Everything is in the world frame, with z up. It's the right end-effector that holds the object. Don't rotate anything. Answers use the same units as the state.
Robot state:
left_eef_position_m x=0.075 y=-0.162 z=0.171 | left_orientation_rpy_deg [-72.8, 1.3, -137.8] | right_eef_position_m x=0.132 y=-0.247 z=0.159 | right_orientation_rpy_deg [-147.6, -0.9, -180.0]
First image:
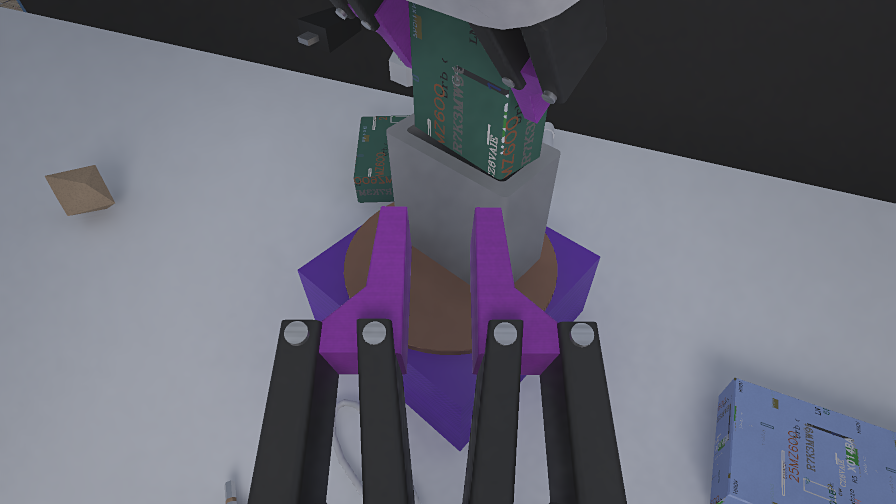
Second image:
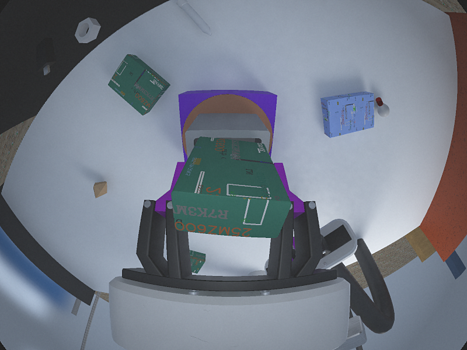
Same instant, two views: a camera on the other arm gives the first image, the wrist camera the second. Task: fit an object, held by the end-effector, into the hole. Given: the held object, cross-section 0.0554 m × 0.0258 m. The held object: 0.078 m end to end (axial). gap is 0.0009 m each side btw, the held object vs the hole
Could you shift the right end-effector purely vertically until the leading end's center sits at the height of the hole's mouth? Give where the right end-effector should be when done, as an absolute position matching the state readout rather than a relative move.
x=0.132 y=-0.247 z=0.158

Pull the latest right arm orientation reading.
[-147.6, -0.9, -180.0]

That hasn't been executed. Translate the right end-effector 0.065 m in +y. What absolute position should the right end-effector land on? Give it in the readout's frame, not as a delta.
x=0.132 y=-0.182 z=0.159
